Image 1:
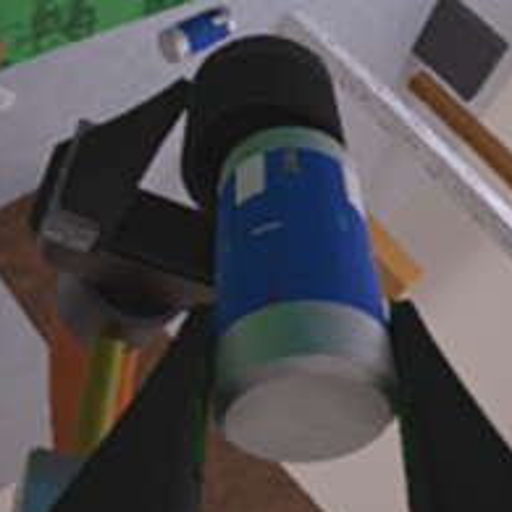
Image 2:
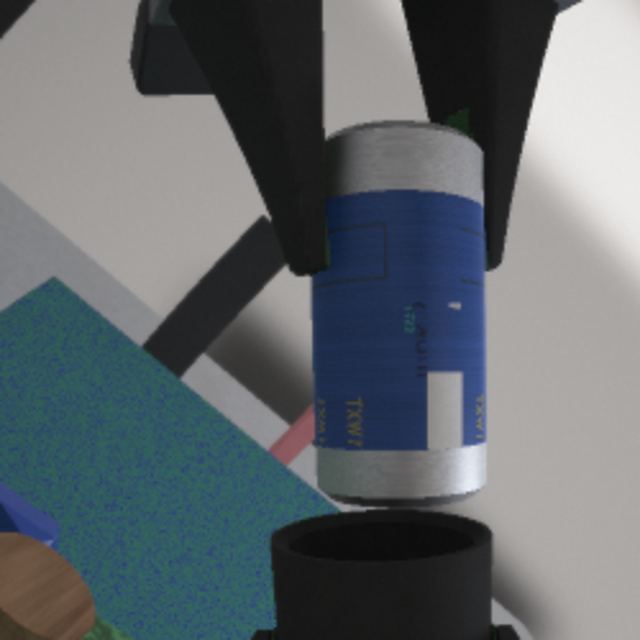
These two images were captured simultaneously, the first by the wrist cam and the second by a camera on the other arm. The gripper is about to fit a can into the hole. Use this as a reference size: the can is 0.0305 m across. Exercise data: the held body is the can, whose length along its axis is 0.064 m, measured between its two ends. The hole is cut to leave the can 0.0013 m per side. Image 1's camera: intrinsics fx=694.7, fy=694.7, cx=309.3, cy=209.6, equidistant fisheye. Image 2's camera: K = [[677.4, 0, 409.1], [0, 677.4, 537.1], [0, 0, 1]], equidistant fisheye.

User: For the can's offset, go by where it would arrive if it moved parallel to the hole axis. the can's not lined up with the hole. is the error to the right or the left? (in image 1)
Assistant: to the right

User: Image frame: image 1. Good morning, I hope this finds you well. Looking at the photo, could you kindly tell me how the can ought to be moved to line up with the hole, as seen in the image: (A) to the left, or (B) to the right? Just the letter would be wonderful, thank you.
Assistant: A

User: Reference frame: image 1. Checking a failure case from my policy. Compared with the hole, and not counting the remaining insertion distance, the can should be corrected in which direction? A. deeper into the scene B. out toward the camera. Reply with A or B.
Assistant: A

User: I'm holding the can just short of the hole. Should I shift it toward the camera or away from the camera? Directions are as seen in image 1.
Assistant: I should shift it away from the camera.

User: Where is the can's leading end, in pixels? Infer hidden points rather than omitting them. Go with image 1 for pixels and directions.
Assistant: (288, 179)

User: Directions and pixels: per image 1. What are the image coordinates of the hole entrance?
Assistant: (264, 169)

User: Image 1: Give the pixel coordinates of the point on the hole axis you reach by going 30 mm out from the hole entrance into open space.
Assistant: (267, 258)

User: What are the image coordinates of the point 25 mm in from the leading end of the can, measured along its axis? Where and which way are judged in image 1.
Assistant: (294, 255)

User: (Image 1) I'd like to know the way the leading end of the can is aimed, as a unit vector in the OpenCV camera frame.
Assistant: [-0.07, -0.64, 0.76]

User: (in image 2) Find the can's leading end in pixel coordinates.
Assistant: (401, 493)

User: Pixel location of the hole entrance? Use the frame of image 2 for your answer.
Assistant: (381, 532)

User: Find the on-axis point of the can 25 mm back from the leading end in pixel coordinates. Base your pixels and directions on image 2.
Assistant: (399, 354)

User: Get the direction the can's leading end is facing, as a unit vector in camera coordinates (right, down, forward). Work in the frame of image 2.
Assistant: [0.02, 0.97, 0.25]

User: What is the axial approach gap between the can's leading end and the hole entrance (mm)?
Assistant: 6 mm

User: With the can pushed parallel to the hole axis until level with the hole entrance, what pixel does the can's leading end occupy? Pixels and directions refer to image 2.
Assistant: (402, 526)

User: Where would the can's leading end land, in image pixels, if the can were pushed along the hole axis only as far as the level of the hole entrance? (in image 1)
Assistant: (286, 162)
